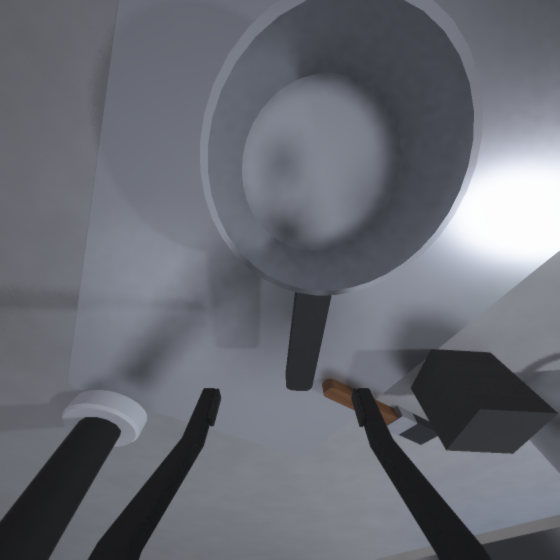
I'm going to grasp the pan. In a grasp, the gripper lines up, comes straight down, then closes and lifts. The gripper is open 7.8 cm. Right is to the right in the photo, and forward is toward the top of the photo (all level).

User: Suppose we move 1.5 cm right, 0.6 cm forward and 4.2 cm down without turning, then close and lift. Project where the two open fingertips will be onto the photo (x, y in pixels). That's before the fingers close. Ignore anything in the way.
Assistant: (254, 336) and (357, 336)

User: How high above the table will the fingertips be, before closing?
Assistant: 4.1 cm

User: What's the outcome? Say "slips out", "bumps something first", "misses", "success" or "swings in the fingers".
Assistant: swings in the fingers

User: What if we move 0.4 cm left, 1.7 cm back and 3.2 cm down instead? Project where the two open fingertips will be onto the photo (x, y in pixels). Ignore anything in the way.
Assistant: (229, 368) and (331, 368)

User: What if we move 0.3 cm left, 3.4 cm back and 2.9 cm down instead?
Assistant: (231, 386) and (330, 386)

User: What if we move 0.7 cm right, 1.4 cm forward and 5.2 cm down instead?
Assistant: (244, 320) and (344, 319)

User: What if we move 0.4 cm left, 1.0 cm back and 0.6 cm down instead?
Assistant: (218, 394) and (339, 394)

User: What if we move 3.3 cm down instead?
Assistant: (232, 351) and (339, 351)

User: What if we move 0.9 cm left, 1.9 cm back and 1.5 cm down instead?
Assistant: (217, 390) and (329, 390)

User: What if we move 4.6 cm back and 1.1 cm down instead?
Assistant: (232, 418) and (337, 419)

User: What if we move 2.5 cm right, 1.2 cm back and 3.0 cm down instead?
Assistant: (266, 366) and (371, 365)
